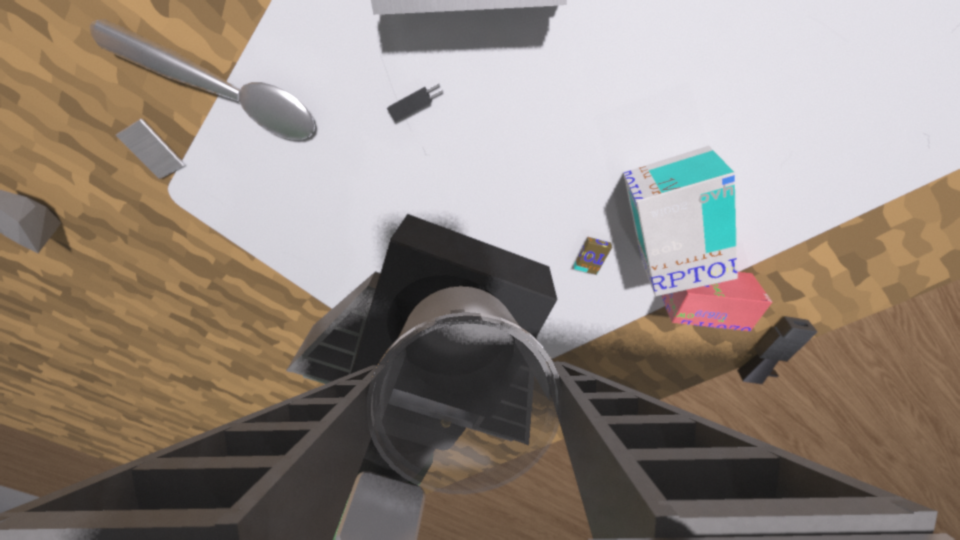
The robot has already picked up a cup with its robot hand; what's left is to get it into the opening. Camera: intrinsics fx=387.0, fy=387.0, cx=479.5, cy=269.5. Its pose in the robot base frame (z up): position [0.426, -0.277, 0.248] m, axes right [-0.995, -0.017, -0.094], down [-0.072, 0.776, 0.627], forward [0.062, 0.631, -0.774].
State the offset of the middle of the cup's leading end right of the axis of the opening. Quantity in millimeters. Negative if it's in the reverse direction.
5.1
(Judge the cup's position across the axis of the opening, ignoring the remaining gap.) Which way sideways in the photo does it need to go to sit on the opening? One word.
left
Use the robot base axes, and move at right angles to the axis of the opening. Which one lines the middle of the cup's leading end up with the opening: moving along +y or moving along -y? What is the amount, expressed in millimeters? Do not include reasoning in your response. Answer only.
2.5 mm +y
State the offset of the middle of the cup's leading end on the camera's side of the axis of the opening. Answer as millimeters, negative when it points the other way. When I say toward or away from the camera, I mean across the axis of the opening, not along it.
3.3
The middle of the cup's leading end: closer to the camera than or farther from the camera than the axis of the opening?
Closer
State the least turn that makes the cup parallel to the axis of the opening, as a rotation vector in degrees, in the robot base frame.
[-16, 7, 1]
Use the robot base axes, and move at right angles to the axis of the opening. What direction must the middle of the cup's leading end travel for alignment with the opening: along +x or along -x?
+x
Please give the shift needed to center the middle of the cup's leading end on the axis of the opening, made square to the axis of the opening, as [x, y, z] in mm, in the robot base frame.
[5.6, 2.5, 0.8]
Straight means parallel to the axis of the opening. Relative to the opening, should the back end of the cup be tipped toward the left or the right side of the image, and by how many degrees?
Toward the left side, 4.7 degrees
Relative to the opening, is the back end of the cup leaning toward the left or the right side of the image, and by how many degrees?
Toward the right side, 4.7 degrees
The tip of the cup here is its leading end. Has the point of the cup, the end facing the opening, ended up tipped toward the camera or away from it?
Away from it
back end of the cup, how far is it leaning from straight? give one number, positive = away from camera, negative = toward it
-16.5°
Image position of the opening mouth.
(447, 328)
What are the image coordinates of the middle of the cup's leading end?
(460, 342)
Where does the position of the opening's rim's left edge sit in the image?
(387, 318)
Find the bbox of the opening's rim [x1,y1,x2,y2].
[387, 275, 507, 375]
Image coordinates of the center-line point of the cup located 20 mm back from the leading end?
(463, 371)
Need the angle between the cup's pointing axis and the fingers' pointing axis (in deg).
5.4
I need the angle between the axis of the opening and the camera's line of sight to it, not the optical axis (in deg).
36.4
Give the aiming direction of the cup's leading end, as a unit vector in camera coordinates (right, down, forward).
[-0.08, -0.20, 0.98]
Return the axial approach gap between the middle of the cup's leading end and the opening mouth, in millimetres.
10.3
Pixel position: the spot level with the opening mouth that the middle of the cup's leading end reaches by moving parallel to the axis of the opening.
(463, 323)
